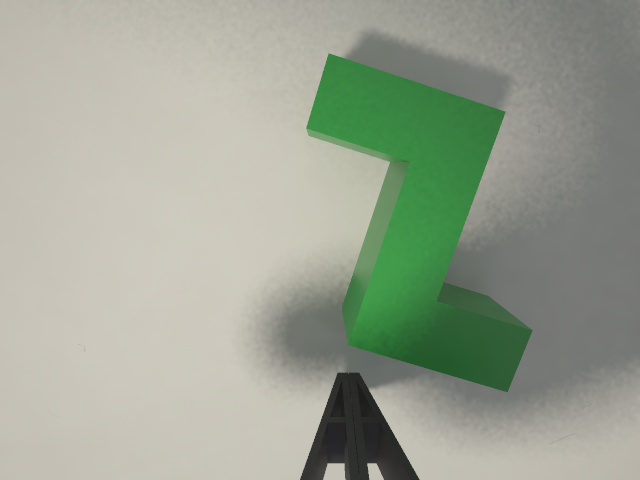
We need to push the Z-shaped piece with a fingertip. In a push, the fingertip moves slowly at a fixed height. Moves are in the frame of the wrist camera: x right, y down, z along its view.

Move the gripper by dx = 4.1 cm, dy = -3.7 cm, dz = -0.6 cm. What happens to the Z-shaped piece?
It slides, and turns counterclockwise by about 30° (seen from above).

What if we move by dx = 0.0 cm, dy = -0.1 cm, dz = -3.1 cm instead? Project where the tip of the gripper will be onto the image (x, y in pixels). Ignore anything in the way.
[354, 425]

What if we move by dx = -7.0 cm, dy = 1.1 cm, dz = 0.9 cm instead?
[146, 414]

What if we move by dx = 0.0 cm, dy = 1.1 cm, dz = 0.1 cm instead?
[347, 424]

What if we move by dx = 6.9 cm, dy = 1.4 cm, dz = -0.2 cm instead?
[559, 434]
